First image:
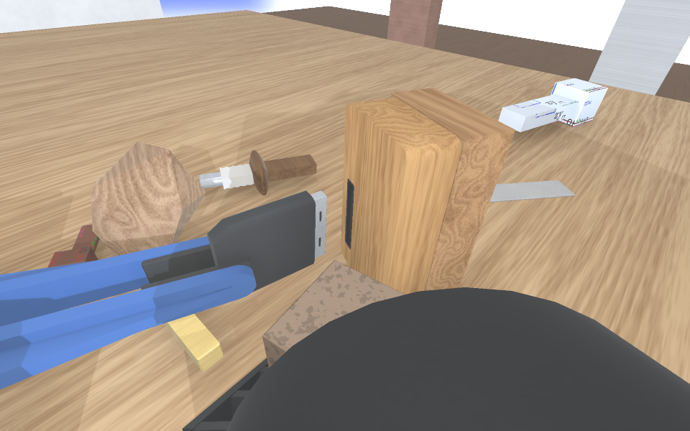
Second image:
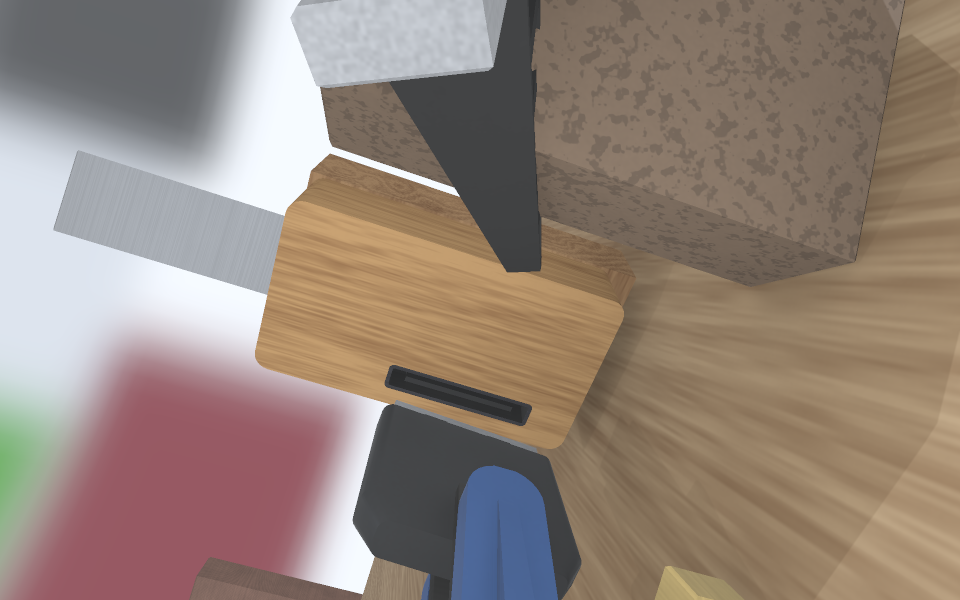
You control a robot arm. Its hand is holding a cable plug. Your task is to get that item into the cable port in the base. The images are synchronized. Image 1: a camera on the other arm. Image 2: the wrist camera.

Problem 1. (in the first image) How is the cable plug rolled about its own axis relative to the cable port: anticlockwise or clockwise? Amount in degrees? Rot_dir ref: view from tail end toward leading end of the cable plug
3° clockwise
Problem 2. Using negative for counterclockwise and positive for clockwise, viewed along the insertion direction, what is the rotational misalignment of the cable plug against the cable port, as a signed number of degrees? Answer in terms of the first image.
+3°
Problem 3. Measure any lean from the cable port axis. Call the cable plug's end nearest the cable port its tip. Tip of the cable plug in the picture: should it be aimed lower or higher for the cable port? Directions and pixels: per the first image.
lower
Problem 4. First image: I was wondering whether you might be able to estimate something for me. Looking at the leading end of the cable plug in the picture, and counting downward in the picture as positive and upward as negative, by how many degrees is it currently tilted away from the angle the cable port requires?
-7°
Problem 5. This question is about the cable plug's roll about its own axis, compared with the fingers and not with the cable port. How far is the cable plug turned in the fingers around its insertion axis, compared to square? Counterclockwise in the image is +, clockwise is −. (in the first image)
-3°
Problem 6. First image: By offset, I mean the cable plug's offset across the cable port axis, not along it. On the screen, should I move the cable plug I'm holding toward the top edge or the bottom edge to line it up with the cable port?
top
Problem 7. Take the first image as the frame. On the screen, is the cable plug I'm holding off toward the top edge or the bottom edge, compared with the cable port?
bottom
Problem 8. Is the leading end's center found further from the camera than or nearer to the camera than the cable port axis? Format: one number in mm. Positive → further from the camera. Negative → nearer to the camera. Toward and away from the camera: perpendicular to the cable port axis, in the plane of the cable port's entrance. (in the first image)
2.3
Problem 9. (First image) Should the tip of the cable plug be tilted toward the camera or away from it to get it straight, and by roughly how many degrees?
Toward the camera, 9°
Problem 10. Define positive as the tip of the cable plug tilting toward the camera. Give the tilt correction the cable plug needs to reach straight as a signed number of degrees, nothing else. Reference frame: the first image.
9
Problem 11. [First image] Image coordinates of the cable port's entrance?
[349, 216]
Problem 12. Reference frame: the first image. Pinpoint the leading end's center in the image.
[323, 224]
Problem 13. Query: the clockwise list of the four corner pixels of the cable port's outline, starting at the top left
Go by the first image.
[348, 180], [353, 186], [350, 247], [345, 241]
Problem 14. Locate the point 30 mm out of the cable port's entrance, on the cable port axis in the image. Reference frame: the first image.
[281, 233]
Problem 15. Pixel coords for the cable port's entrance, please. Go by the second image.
[458, 396]
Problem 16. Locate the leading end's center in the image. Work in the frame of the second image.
[463, 432]
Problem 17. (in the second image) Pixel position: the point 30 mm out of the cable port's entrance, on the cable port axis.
[452, 483]
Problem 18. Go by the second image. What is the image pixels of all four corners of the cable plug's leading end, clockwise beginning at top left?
[396, 399], [536, 447], [528, 464], [389, 416]
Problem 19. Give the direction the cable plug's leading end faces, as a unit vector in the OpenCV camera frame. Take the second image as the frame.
[-0.05, -0.24, 0.97]
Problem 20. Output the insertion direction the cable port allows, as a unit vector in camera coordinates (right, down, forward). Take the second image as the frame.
[0.01, -0.42, 0.91]
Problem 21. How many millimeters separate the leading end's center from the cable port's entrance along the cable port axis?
11.5 mm
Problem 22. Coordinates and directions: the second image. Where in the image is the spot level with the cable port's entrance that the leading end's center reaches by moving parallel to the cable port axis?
[465, 402]
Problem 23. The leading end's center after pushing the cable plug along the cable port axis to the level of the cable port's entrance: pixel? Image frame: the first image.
[347, 218]
